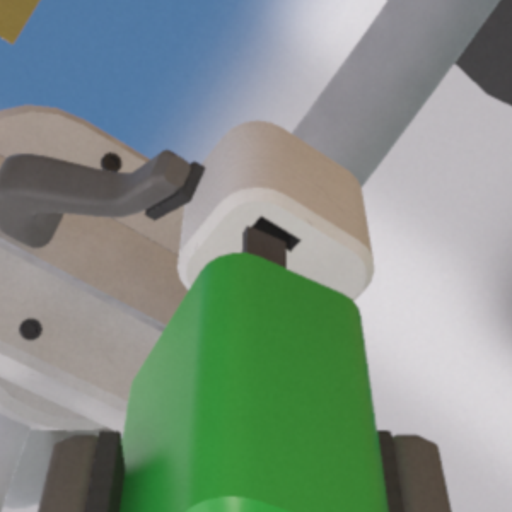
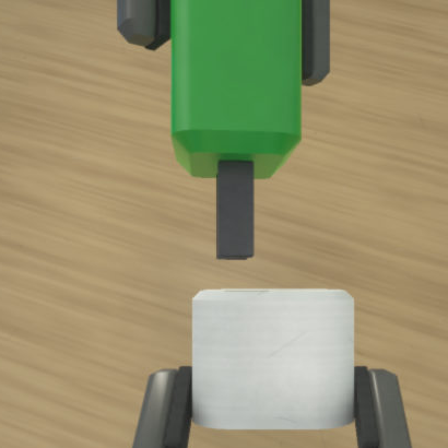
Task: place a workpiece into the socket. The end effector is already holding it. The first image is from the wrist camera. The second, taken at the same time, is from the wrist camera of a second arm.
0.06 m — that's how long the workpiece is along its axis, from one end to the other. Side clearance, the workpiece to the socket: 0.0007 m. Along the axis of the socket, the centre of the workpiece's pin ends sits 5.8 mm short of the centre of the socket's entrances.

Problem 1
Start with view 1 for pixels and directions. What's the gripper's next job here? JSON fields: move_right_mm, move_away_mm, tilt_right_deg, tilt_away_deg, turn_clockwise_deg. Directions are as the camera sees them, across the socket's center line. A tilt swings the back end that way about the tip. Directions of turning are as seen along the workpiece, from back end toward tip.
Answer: {"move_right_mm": 1.2, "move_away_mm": 3.1, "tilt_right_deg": 0, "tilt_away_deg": 0, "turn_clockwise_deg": 8}

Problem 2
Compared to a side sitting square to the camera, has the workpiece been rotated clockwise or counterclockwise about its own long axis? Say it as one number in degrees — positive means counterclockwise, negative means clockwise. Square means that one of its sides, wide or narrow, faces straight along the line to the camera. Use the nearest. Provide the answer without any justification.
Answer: -26.7

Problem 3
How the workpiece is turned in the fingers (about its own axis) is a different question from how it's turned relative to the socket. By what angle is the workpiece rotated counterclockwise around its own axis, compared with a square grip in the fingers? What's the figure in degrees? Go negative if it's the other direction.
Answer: -28.3
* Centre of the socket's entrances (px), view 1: (251, 261)
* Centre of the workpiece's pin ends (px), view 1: (243, 267)
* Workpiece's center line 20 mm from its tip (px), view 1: (241, 358)
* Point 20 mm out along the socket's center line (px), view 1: (250, 347)
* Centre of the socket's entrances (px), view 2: (248, 290)
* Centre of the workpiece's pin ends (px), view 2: (233, 258)
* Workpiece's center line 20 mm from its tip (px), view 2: (233, 151)
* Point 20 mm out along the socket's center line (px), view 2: (248, 180)
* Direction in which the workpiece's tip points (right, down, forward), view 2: [0.00, 1.00, 0.00]
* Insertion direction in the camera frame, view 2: [0.00, 1.00, 0.00]
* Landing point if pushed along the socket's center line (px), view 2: (233, 290)
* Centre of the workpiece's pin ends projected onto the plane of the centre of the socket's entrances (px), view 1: (244, 244)
